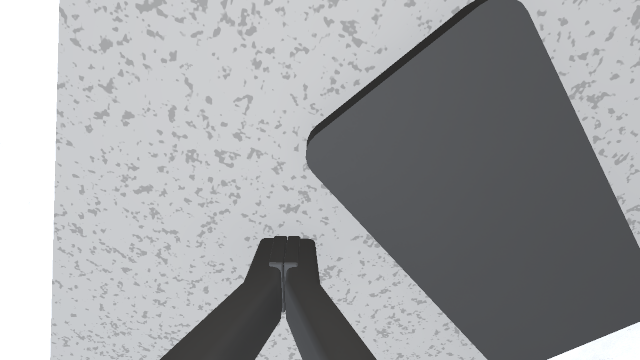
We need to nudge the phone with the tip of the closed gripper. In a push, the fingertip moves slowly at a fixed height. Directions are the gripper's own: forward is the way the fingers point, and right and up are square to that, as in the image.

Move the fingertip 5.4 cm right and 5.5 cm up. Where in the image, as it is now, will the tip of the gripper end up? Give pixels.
[453, 128]

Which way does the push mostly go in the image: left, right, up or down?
right

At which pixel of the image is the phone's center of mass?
[500, 234]

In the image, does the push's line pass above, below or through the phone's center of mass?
Above it

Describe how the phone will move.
It slides, and turns clockwise by about 30° (seen from above).

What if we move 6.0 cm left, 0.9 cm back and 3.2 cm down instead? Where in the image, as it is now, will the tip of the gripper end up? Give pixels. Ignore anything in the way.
[143, 332]

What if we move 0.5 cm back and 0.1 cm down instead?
[287, 269]
